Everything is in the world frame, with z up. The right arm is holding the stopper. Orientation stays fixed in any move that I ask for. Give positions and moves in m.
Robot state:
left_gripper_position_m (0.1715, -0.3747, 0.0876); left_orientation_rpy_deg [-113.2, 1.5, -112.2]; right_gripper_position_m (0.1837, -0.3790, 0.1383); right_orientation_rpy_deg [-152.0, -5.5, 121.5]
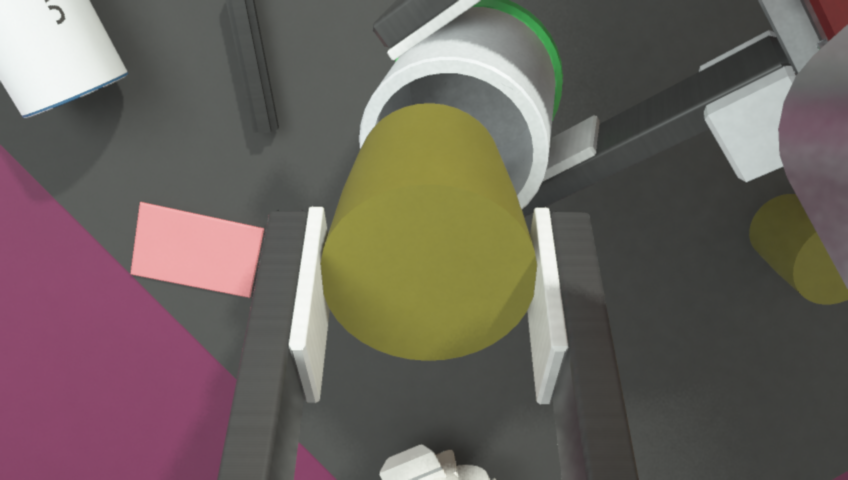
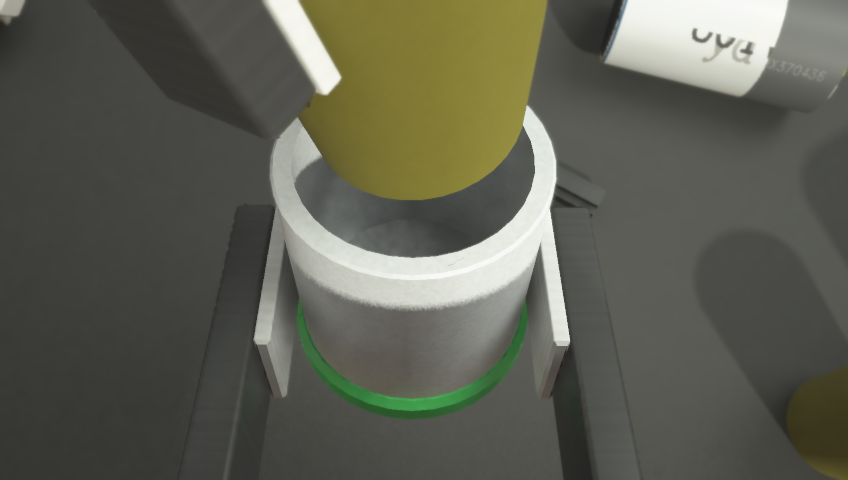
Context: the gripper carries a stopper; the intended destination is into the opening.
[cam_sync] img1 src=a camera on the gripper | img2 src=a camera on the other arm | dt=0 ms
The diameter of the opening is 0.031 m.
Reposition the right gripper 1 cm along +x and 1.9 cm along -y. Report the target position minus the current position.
(0.0100, -0.0190, 0.0000)
